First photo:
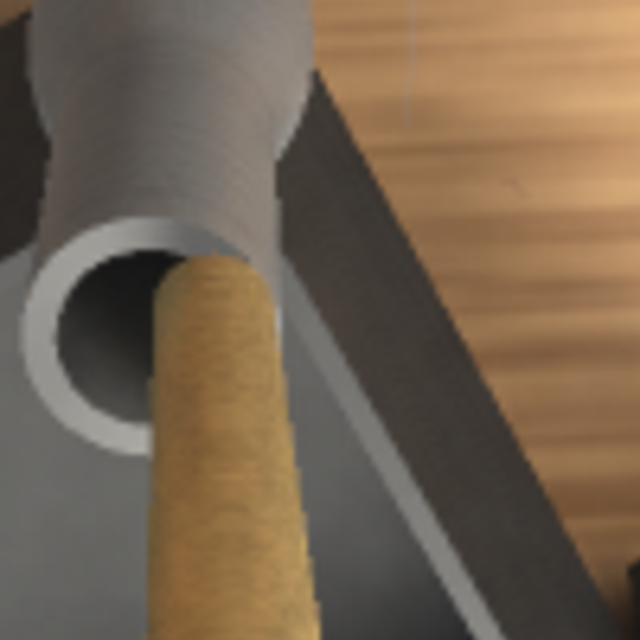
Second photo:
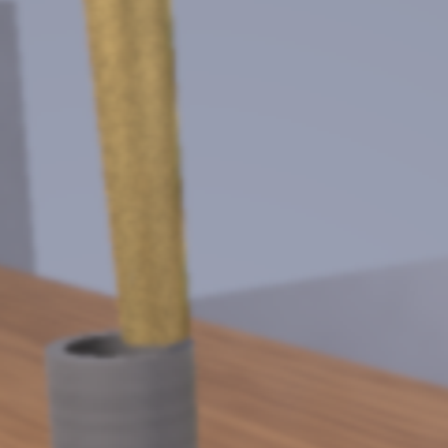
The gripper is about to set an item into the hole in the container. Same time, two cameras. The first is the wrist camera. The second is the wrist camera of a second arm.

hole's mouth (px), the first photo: (151, 339)
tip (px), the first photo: (213, 309)
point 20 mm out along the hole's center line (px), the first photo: (142, 480)
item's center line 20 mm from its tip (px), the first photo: (222, 465)
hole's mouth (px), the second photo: (119, 345)
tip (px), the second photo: (156, 336)
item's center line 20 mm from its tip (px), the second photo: (140, 152)
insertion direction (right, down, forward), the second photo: [0.05, 0.92, 0.38]
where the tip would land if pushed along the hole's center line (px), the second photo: (157, 347)
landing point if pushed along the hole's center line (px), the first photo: (213, 301)
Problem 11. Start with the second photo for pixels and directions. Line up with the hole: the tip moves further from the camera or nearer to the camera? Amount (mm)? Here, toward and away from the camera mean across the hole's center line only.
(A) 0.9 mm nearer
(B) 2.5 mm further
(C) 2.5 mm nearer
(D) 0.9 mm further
B
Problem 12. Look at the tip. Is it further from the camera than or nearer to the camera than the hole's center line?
nearer
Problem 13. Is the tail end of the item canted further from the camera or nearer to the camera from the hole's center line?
nearer
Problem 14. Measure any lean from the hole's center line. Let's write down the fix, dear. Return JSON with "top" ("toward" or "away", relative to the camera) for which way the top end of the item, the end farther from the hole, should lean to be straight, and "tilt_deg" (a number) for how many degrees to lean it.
{"top": "away", "tilt_deg": 3}
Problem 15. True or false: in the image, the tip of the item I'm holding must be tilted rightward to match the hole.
False
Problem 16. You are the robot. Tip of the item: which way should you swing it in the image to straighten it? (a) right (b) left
b
